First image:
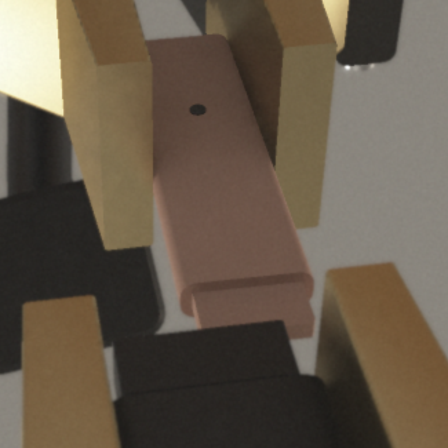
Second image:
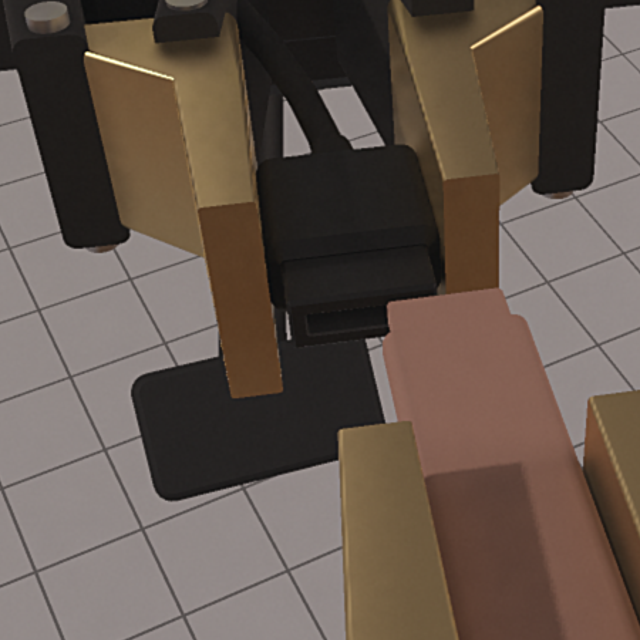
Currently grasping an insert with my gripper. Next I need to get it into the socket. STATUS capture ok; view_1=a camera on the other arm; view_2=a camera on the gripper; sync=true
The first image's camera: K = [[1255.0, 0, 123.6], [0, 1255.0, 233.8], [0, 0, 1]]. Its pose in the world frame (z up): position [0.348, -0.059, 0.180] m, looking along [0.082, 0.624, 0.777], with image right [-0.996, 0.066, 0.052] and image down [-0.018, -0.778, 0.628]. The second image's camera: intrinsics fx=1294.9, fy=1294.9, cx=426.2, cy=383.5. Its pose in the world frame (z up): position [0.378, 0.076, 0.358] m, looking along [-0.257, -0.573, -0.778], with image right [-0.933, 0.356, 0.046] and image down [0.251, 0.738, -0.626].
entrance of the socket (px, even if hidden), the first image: (197, 350)
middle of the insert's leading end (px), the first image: (259, 336)
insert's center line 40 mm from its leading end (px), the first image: (186, 91)
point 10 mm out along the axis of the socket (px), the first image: (177, 268)
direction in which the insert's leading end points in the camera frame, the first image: [0.12, 0.63, -0.76]
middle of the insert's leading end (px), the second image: (444, 303)
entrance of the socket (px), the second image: (364, 318)
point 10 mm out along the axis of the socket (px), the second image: (378, 389)
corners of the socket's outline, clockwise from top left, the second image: (306, 316), (420, 302), (420, 321), (308, 335)
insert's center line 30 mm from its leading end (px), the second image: (518, 552)
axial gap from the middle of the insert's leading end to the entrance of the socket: 5.8 mm
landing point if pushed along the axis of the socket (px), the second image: (433, 264)
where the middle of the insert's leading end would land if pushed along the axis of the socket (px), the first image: (274, 384)
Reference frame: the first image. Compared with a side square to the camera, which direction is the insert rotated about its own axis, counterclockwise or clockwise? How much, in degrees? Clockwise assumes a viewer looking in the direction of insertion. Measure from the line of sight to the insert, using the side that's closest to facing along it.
counterclockwise, 14°
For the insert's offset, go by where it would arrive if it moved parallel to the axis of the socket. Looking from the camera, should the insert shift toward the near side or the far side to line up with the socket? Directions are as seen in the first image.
Near side
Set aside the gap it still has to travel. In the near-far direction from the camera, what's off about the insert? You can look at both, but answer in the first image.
It's too far from the camera.
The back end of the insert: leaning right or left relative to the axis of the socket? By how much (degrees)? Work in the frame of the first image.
0°
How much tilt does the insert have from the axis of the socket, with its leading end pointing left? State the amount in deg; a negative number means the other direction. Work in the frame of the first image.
0
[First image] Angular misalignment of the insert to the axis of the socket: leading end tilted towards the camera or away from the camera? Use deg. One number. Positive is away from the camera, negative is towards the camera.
-2
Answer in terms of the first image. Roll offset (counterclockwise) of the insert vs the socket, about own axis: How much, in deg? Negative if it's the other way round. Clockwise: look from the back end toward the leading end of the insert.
0
